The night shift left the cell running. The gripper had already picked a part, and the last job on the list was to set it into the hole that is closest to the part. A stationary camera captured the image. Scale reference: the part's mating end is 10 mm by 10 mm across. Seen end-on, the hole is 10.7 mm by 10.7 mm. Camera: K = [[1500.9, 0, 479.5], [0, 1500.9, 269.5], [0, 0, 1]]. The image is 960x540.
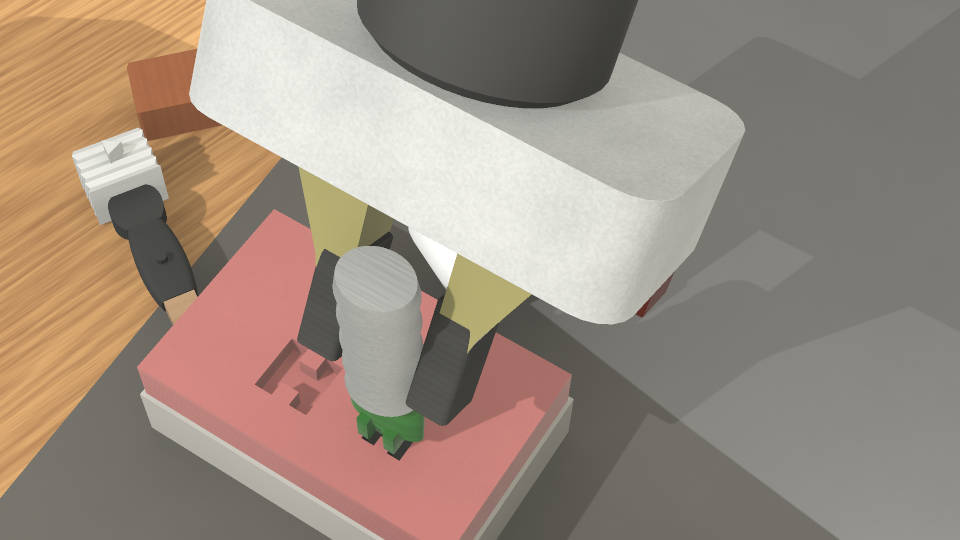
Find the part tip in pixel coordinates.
[388, 428]

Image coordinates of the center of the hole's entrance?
[393, 431]

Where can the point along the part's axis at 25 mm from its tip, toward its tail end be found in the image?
[384, 378]

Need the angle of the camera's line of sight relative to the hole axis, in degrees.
26

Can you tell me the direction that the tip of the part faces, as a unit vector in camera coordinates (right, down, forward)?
[-0.02, 0.52, 0.85]

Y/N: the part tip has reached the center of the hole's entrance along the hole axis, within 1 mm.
yes

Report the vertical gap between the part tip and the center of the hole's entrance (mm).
0.3

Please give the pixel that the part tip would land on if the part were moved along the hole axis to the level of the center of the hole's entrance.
[388, 428]

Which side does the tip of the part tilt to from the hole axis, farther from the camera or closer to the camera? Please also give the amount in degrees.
1° farther

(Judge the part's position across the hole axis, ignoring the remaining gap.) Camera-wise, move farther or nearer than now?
Nearer

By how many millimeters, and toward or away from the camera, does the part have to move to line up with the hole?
0.9 mm toward the camera.

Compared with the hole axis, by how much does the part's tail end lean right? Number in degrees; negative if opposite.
0
